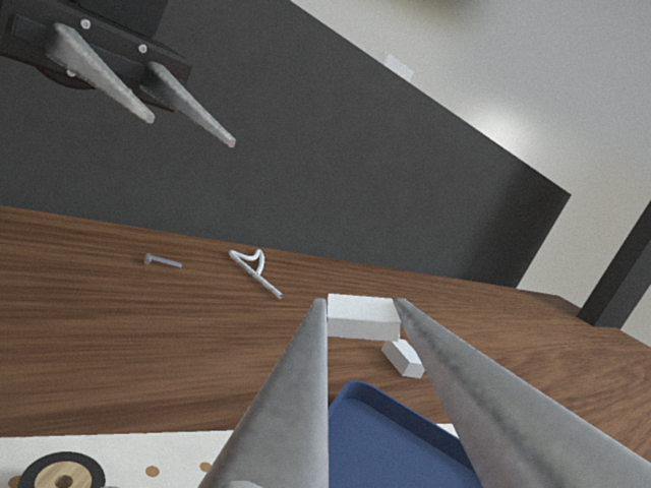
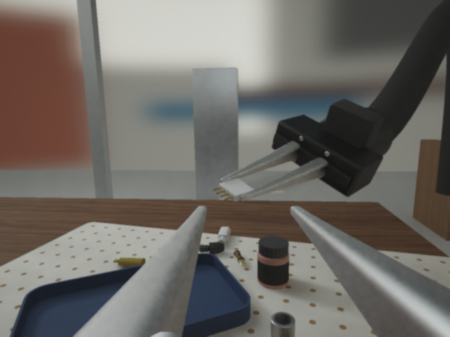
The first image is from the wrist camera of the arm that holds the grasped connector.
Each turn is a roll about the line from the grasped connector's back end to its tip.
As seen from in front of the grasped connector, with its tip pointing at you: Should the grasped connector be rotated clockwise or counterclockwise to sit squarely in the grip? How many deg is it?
4° clockwise
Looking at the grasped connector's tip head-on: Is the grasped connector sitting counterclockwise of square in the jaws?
yes
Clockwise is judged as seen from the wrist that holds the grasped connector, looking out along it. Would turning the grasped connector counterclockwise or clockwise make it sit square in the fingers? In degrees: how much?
4° counterclockwise
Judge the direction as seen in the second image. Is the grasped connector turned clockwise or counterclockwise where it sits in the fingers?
counterclockwise
